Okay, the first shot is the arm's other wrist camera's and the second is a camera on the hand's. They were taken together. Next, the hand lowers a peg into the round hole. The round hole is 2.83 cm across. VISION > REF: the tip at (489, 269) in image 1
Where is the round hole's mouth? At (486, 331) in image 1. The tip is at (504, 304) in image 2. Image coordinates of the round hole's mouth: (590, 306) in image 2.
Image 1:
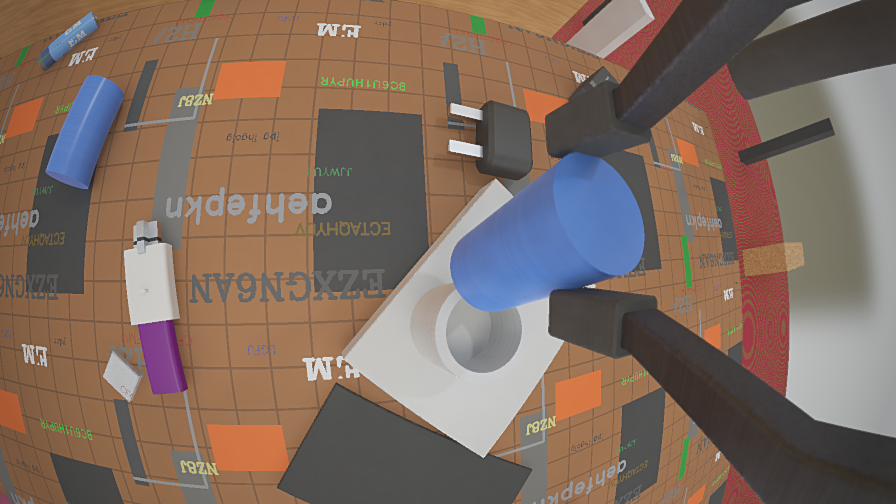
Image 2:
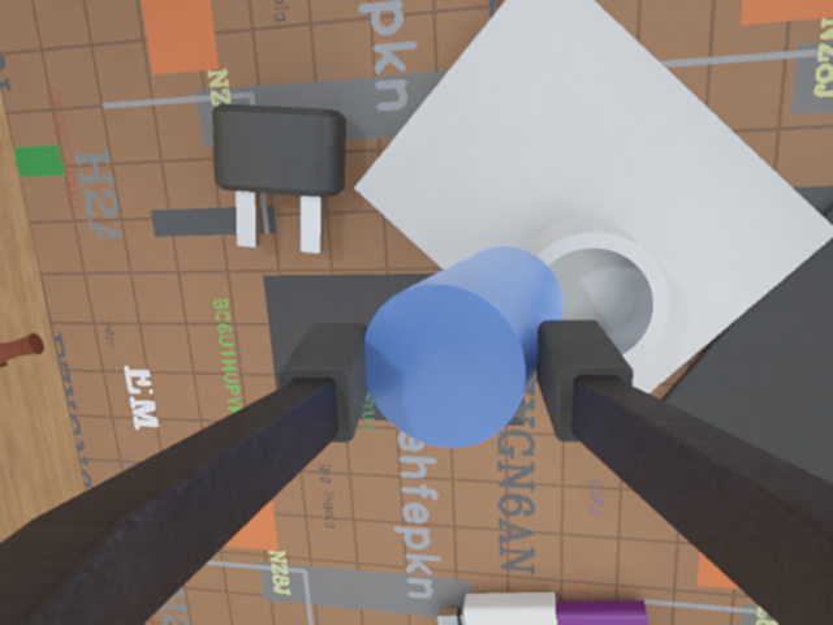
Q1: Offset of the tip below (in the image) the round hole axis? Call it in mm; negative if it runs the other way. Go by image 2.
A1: -0.4
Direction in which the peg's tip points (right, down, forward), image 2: [0.33, -0.22, 0.92]
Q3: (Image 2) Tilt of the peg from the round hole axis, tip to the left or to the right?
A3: Right
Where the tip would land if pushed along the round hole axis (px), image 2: (504, 301)
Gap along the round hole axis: 2.7 mm
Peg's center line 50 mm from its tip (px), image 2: (442, 365)
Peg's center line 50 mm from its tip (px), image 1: (600, 212)
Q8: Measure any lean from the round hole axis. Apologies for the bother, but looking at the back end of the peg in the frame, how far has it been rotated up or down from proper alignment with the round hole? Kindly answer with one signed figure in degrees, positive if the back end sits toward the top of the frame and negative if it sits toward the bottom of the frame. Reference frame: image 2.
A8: +2°
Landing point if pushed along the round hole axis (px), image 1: (485, 270)
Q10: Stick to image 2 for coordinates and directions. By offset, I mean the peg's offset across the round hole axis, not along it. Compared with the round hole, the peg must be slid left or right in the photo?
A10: Right
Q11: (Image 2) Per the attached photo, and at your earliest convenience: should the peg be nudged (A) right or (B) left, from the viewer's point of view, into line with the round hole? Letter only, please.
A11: A
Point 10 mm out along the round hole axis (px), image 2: (594, 318)
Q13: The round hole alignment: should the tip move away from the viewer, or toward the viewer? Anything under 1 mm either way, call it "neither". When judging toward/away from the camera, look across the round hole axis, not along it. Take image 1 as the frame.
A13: neither
